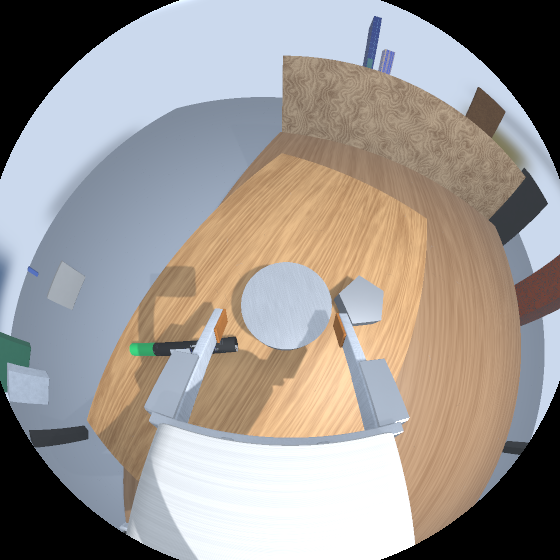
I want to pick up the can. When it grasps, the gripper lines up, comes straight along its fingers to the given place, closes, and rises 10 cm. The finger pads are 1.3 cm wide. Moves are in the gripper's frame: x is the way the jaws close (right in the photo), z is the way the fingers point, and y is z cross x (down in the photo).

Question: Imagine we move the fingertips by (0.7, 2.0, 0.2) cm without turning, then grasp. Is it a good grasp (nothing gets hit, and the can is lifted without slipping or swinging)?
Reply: No

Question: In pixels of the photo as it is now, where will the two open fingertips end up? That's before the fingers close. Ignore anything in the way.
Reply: (238, 332) and (337, 334)

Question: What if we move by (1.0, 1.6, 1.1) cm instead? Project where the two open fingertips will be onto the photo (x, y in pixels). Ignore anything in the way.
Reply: (242, 322) and (338, 325)

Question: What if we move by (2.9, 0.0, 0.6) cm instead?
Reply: (263, 313) and (364, 314)

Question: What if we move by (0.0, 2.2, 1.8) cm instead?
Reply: (234, 322) and (325, 325)

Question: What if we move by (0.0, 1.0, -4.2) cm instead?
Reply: (214, 363) and (343, 368)

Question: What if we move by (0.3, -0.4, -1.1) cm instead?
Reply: (226, 320) and (342, 324)

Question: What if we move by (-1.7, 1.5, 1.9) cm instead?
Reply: (217, 314) and (309, 318)

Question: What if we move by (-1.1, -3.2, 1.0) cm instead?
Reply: (212, 273) and (325, 277)
